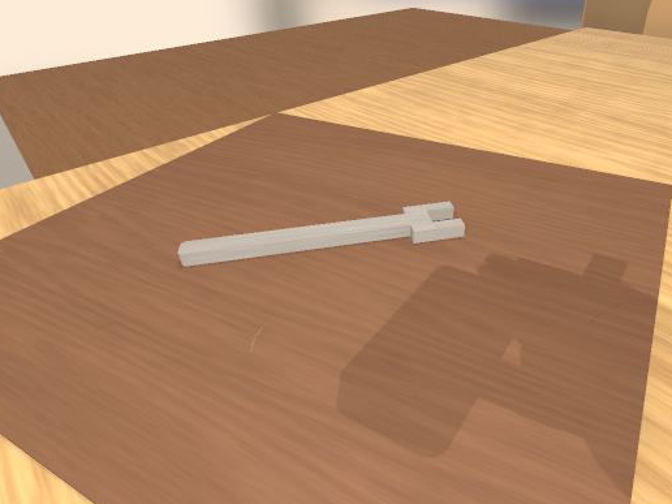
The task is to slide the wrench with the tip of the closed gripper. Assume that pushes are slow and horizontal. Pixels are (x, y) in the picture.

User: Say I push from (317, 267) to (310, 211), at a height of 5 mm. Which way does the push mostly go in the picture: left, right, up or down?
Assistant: up

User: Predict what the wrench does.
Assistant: It slides, and turns clockwise by about 35° (seen from above).
